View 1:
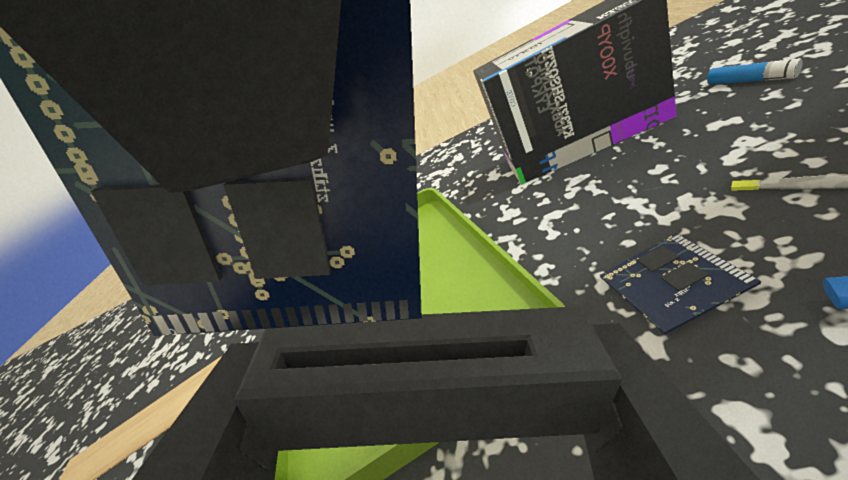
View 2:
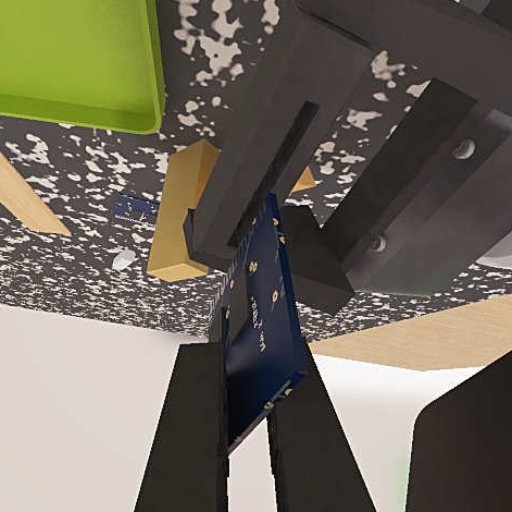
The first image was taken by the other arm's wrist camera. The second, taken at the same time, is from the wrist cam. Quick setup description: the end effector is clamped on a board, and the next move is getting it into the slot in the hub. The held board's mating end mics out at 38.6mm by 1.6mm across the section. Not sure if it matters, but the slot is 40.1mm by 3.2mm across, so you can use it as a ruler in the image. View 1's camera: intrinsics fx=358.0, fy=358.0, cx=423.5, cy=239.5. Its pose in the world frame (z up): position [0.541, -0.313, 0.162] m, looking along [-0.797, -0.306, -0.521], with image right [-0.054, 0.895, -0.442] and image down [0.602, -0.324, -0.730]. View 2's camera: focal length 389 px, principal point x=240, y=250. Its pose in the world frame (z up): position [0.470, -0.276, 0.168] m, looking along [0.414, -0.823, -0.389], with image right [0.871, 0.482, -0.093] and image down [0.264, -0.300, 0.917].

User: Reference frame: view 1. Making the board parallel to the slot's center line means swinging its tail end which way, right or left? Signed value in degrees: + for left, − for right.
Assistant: 1

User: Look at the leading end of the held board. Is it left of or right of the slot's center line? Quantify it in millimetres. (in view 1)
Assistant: 15.3 mm left

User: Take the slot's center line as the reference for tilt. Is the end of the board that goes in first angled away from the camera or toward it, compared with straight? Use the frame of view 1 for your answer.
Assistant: toward

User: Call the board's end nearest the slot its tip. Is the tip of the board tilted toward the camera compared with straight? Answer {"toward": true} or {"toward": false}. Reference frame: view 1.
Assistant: {"toward": true}

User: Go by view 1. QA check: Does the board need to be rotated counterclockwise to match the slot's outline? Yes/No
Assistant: No

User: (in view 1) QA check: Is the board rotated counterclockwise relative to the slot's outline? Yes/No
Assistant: Yes

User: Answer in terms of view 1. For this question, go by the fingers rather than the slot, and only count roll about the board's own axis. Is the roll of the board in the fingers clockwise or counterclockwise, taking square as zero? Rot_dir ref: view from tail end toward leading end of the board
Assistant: clockwise
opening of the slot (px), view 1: x=403, y=351
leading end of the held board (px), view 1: x=291, y=324
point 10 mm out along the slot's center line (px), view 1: x=399, y=305
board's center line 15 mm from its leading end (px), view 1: x=265, y=237
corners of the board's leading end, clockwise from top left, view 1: x=161, y=328, x=420, y=312, x=421, y=319, x=154, y=337
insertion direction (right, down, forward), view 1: [0.04, 0.83, 0.56]
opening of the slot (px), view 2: x=267, y=186
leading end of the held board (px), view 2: x=238, y=257
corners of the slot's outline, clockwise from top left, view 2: x=306, y=101, x=321, y=107, x=237, y=249, x=226, y=246
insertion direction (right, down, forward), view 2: [-0.06, -0.70, 0.71]
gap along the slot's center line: 6.9 mm
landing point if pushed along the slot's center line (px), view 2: x=236, y=237
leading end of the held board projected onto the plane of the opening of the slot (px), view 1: x=302, y=354
